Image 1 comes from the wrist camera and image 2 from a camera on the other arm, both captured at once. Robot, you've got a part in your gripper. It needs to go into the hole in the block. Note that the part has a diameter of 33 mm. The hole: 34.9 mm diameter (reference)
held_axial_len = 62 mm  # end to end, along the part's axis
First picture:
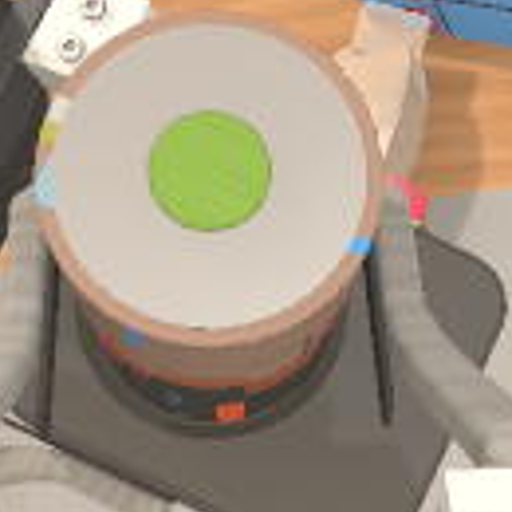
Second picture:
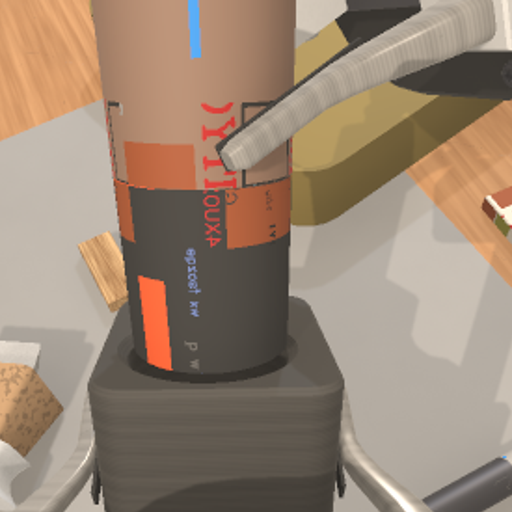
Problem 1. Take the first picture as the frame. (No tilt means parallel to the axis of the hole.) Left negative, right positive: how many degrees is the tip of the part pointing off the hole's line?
2°
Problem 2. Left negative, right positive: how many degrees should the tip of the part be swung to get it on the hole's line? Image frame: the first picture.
-2°
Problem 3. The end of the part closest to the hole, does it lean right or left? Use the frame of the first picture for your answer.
It leans right.
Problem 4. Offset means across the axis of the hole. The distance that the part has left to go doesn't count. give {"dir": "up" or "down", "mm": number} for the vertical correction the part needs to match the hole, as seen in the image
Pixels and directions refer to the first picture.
{"dir": "up", "mm": 0.8}
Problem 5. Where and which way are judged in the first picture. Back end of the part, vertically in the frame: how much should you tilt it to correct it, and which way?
2°, down
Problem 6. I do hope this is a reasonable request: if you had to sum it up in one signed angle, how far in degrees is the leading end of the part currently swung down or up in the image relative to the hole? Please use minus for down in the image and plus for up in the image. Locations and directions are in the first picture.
-2°
